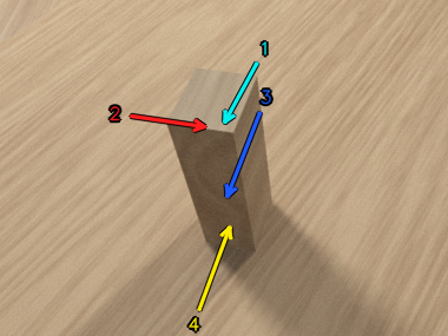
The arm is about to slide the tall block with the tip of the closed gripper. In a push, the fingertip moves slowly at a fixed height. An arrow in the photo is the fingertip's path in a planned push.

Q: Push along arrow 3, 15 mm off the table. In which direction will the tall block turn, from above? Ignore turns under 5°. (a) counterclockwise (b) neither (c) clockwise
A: a
